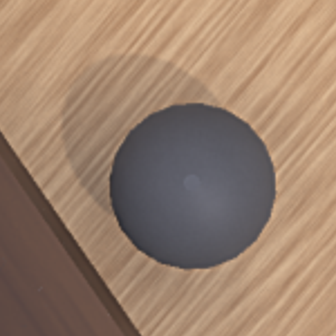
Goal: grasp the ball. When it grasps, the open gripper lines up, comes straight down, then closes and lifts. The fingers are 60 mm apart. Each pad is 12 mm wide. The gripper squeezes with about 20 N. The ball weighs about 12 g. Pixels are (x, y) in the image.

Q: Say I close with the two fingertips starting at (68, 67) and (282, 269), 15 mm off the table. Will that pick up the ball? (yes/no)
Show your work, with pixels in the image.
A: Way in: clear.
The fingers overlap it by 18 mm from their tips.
Width at the pads: 33 mm
Once gripped, the pads press on it head-on.
Weight: about 12 g
Center of mass: (192, 186), 0 mm horizontally from the middle of where it's gripped
The pads can hold that.
Answer: yes
